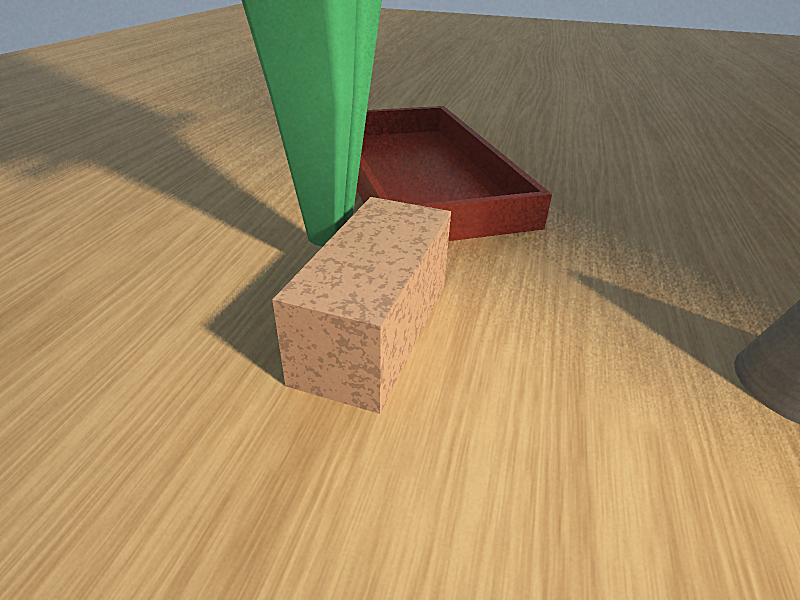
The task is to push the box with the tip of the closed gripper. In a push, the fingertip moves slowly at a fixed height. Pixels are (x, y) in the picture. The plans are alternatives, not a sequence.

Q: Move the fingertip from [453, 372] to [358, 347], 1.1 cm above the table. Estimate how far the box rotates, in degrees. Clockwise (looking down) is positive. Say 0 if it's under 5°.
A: 28

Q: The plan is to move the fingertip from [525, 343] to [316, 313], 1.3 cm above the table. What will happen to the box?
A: It slides, and turns clockwise by about 35° (seen from above).

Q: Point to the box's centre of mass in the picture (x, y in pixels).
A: [374, 291]

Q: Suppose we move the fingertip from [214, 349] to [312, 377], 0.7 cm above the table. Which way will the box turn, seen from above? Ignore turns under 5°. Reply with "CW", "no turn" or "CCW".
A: CCW

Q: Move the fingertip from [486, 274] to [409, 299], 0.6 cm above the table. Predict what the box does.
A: It slides, and turns counterclockwise by about 25° (seen from above).

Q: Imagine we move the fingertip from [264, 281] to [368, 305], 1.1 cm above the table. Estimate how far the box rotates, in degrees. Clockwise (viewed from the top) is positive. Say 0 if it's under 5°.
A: 0

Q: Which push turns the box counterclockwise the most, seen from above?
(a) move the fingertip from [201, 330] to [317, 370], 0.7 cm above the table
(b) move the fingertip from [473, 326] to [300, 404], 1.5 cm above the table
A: (a)

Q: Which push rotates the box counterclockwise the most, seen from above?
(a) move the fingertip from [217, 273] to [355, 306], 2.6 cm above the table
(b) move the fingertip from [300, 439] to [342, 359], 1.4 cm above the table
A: (a)

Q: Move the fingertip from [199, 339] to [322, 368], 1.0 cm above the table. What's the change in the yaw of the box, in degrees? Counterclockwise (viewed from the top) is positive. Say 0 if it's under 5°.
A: 25

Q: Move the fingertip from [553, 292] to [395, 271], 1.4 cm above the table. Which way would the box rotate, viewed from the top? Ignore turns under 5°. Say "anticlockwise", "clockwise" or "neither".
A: anticlockwise
